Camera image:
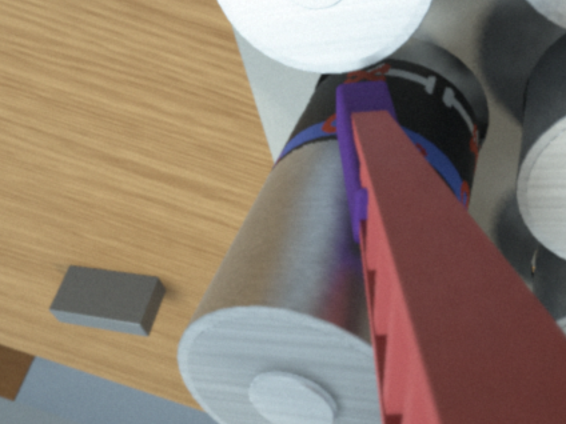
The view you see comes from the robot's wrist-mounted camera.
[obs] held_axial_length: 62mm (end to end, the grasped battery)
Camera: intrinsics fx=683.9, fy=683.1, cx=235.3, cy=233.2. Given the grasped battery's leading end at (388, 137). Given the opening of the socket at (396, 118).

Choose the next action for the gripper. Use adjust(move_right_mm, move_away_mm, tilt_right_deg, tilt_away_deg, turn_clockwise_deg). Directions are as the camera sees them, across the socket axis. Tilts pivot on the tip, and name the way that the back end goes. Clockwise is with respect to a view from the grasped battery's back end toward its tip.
adjust(0.2, -0.1, 0, 0, 0)
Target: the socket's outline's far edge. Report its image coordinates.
(372, 182)
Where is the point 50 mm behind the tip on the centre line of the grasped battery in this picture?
(317, 335)
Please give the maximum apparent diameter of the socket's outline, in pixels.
178 px
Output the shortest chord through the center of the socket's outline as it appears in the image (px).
150 px
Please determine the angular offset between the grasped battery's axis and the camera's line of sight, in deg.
35°
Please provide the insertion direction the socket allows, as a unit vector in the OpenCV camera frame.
[0.35, -0.64, 0.68]
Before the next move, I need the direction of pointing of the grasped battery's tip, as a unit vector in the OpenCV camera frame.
[0.35, -0.64, 0.68]
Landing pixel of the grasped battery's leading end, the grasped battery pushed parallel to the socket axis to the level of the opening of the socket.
(395, 117)
